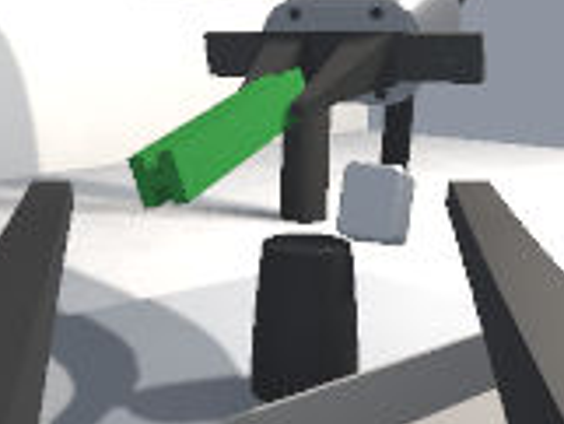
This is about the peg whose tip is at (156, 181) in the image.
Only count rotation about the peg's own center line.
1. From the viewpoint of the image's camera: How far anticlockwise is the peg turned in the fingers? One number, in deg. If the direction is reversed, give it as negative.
14
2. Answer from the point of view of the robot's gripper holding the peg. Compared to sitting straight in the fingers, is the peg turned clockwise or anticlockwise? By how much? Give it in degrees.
clockwise, 14°
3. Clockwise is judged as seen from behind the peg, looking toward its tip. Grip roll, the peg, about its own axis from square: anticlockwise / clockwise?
clockwise
